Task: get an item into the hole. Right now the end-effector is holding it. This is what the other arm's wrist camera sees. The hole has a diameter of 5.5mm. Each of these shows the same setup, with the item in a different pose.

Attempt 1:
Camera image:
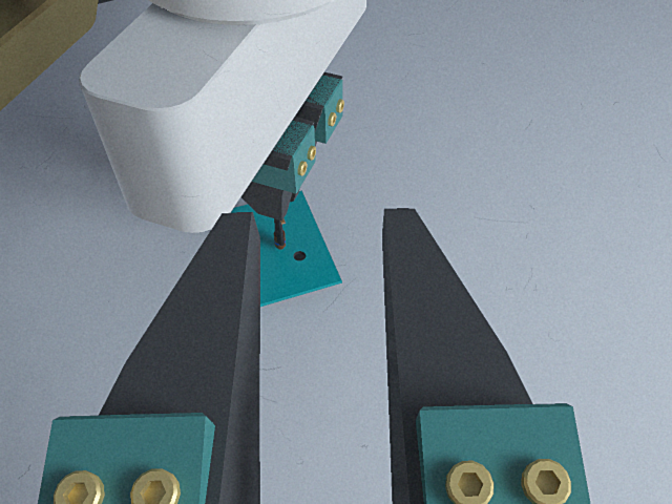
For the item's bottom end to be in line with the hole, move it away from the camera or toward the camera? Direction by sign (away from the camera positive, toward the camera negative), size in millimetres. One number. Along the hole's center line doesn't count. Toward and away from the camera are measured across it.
-6.1
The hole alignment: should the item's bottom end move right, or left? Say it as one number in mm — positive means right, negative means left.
7.9
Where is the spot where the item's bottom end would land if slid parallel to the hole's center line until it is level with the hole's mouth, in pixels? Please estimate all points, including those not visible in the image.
(280, 247)

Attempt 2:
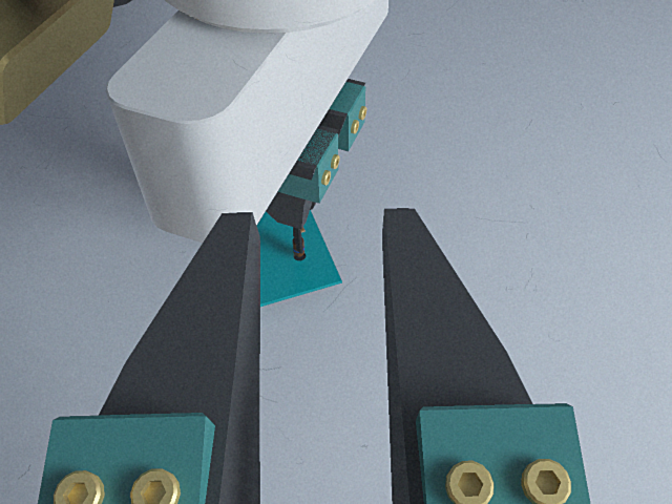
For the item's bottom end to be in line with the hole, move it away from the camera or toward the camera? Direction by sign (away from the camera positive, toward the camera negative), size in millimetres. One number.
0.2
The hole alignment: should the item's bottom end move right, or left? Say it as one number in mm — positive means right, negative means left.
0.1
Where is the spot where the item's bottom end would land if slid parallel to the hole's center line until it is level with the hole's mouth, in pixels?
(299, 256)

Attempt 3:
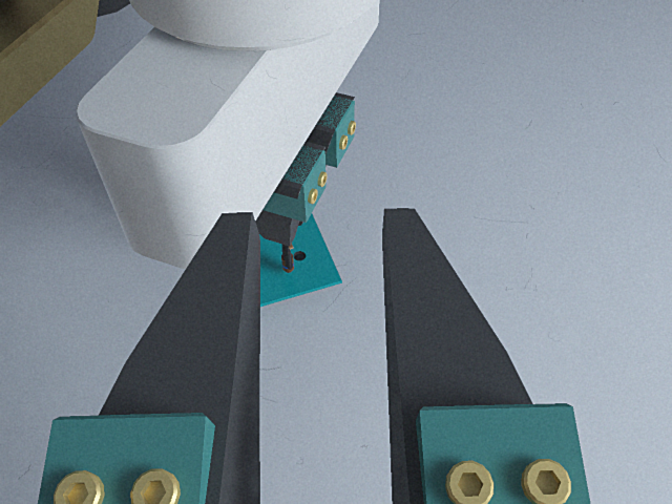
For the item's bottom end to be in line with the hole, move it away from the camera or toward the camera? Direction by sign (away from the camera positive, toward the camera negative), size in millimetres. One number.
8.9
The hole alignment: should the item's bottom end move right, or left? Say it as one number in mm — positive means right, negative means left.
5.3
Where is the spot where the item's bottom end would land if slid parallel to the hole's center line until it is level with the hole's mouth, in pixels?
(289, 273)

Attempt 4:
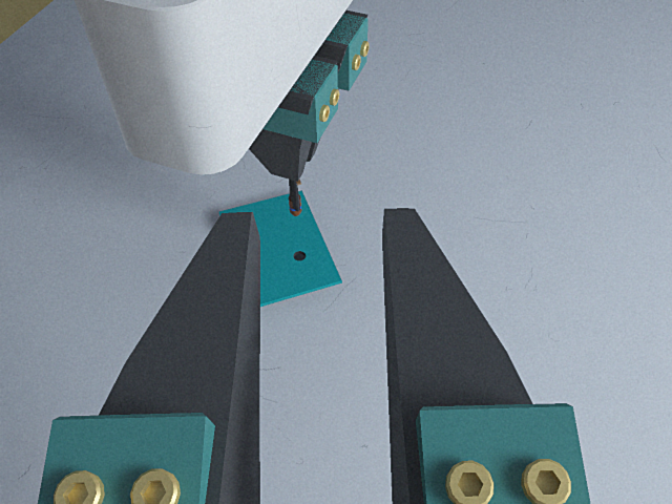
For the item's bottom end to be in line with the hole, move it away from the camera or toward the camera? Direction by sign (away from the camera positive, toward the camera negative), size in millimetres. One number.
0.0
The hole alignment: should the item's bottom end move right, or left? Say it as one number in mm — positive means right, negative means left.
0.0
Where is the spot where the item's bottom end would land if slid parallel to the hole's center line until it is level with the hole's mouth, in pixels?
(299, 256)

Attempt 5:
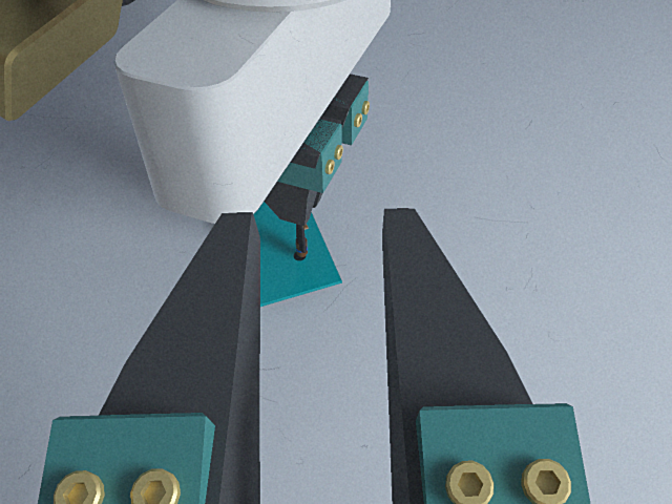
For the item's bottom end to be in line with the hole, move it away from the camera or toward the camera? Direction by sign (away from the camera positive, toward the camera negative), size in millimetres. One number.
0.6
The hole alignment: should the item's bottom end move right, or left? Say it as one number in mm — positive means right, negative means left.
-1.2
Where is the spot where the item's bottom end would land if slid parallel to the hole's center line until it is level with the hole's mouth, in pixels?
(302, 256)

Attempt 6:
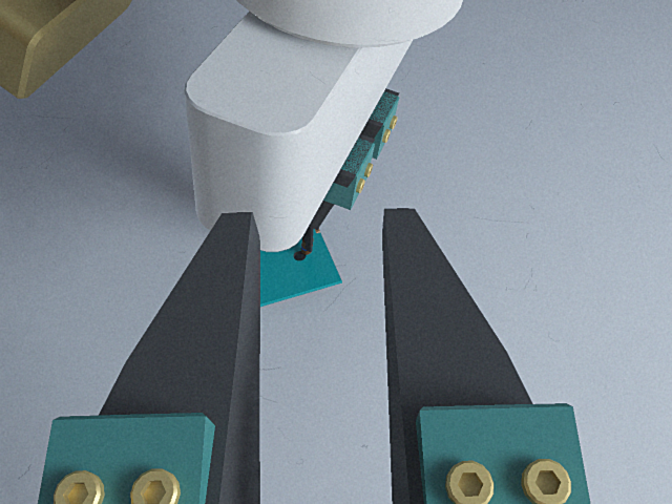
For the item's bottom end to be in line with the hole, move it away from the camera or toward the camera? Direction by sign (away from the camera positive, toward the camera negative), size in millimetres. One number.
-1.2
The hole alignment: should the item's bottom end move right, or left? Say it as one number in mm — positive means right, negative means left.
-3.0
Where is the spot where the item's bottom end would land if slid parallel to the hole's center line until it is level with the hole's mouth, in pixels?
(306, 253)

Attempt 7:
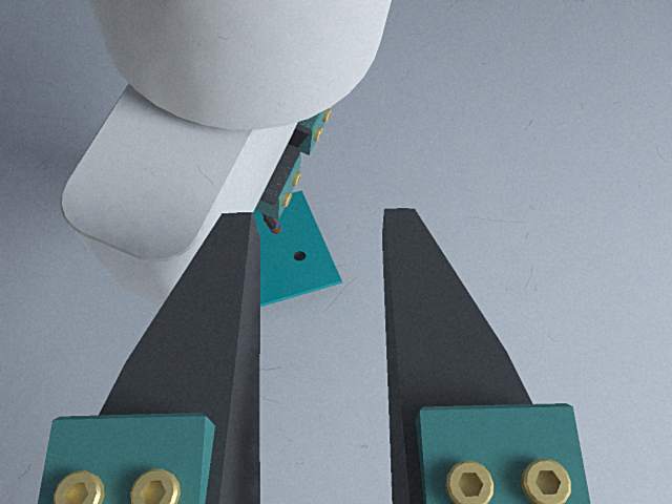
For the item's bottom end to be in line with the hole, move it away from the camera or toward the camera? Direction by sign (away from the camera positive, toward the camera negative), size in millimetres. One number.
-4.5
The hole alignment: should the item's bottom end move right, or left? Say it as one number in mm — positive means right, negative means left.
8.4
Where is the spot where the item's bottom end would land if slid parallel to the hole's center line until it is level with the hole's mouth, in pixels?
(279, 250)
